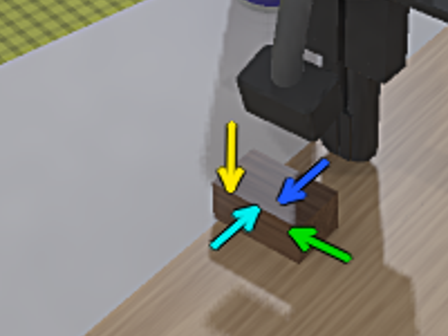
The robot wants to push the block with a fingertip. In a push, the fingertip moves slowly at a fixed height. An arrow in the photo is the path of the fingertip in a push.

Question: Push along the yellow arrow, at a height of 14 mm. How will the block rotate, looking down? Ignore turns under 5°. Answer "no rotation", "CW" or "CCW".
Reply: CCW
